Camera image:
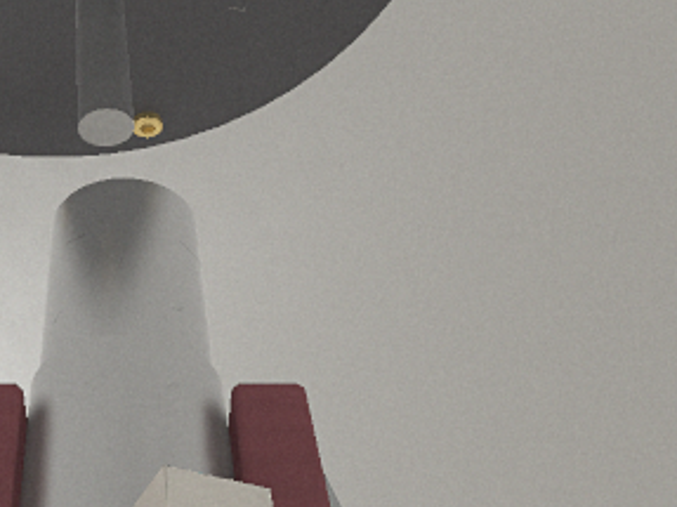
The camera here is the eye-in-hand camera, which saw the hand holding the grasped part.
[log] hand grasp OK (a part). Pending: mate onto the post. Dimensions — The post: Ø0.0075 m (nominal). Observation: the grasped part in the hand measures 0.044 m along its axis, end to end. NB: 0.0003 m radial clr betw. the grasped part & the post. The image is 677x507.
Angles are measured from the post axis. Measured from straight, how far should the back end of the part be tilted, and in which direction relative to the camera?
9°, away from the camera
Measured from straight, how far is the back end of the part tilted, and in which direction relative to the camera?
9°, toward the camera
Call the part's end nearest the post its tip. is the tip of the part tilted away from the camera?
yes
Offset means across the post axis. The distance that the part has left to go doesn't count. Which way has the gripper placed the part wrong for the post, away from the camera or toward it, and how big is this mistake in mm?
Toward the camera, 6 mm.
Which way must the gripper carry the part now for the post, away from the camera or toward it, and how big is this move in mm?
Away from the camera, 6 mm.
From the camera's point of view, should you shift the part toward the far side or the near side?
The far side
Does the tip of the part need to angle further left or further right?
Further left
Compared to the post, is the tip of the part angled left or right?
Right.
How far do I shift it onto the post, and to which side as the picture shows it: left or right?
1 mm to the left
